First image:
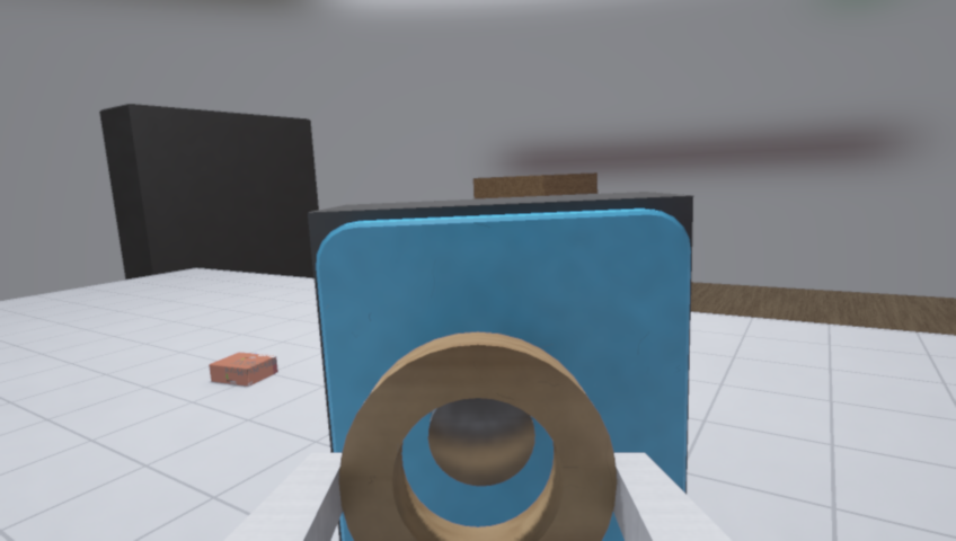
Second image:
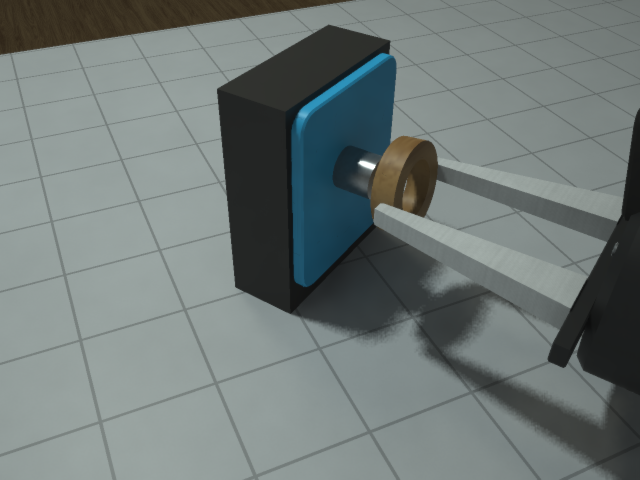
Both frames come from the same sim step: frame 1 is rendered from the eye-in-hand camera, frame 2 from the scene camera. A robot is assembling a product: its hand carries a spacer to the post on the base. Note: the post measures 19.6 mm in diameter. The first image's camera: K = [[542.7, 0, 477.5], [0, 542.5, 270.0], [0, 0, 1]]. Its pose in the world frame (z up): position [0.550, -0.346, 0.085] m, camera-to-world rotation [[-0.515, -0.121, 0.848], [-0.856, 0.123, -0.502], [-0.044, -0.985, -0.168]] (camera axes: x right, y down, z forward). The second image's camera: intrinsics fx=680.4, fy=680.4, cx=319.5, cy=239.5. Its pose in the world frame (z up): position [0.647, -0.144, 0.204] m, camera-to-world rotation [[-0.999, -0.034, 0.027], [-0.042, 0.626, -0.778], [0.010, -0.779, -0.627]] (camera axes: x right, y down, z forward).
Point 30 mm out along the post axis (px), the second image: (441, 201)
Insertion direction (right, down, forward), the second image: [-0.83, -0.35, 0.42]
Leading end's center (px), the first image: (477, 453)
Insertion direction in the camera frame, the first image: [0.00, -0.17, 0.99]
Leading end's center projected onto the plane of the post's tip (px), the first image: (477, 432)

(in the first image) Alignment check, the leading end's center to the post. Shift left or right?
Right

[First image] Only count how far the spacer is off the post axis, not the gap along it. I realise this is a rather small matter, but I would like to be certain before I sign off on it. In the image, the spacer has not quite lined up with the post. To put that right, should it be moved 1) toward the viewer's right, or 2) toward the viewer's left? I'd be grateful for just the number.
1
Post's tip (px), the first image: (481, 437)
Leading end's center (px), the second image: (394, 183)

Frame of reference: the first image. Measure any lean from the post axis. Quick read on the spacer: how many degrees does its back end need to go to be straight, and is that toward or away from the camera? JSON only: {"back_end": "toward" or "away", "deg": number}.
{"back_end": "away", "deg": 6}

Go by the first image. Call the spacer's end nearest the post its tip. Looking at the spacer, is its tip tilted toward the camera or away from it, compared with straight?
away
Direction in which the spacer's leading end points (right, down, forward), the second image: [-0.83, -0.26, 0.48]

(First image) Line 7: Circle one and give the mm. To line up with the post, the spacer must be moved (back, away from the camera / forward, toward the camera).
Back, away from the camera, 1.0 mm

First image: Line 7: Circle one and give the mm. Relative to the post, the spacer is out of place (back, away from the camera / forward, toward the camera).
Forward, toward the camera, 1.0 mm
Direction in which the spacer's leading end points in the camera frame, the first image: [0.00, -0.06, 1.00]
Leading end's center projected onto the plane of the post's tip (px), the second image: (378, 177)

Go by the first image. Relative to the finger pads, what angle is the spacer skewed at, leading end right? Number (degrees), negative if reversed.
0
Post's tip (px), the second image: (378, 178)
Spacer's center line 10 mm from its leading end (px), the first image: (478, 480)

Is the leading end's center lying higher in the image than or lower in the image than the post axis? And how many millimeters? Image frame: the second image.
0.4 mm higher
